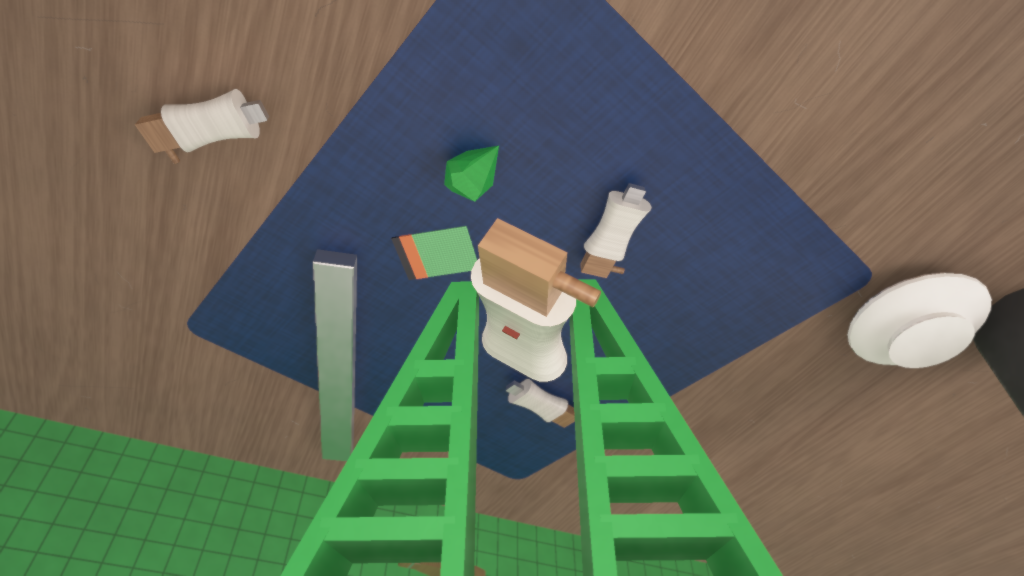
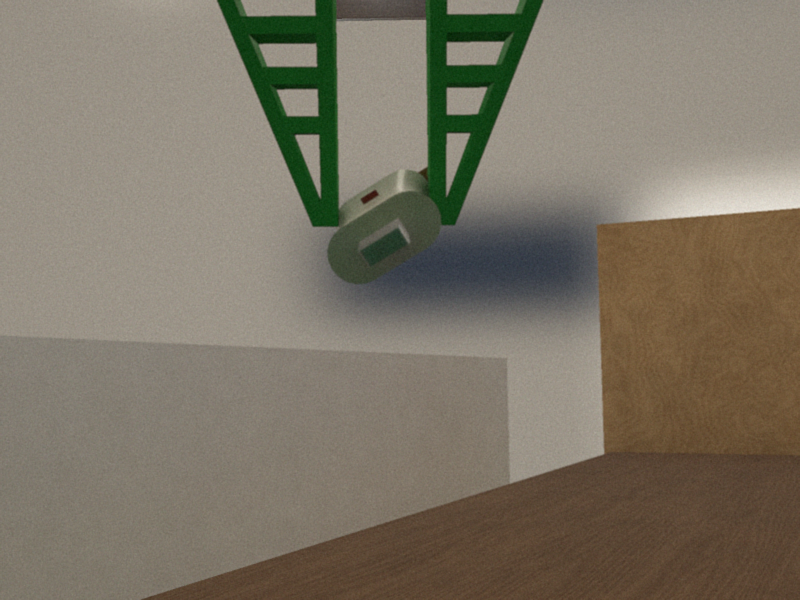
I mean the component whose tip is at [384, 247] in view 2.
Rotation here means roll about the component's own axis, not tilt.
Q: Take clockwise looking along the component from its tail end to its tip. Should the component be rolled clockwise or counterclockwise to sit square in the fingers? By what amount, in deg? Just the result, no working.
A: counterclockwise, 31°

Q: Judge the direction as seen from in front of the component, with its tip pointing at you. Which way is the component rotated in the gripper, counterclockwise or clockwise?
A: counterclockwise

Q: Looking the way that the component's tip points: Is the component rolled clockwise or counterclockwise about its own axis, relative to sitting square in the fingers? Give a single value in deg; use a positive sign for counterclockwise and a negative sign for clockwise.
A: -31
